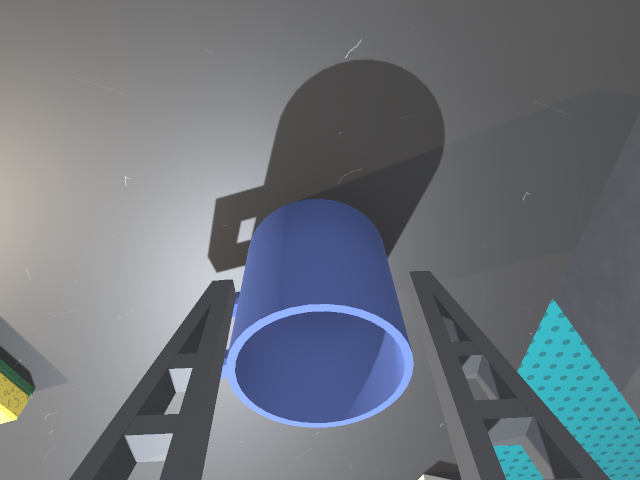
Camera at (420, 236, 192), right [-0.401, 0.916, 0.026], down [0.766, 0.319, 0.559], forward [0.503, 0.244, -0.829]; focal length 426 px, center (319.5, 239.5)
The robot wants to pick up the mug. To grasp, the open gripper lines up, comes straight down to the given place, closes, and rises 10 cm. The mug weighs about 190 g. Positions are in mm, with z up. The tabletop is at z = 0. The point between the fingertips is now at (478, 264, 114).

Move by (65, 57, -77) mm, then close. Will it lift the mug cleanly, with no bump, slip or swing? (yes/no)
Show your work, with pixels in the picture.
Open fingertips: (328, 312) and (411, 308)
Their height above the table: 37 mm
Way in: clear.
The fingers overlap it by 41 mm from their tips.
Width at the pads: 5 mm
Once gripped, the pads press on it about 10° from head-on.
Weight: about 190 g
Center of mass: (306, 301), 42 mm horizontally from the middle of where it's gripped
The pads can hold that.
Answer: yes

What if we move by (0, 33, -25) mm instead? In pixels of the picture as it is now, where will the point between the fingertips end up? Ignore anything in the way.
(417, 261)

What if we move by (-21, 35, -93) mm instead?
(413, 126)
